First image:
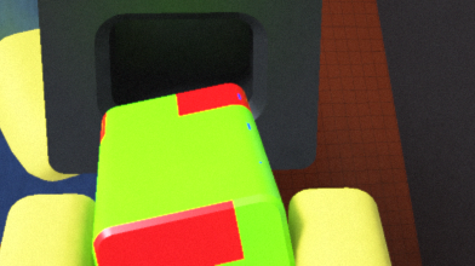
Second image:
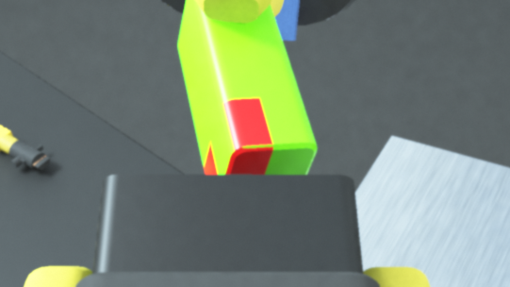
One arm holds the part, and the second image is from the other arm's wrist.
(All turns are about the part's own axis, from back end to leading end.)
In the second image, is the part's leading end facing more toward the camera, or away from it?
Toward

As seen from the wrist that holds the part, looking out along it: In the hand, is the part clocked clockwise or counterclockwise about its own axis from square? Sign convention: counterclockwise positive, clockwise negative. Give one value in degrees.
11

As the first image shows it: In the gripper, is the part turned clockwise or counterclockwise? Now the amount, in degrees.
Counterclockwise, 11 degrees

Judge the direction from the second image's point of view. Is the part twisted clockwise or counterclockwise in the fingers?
Clockwise
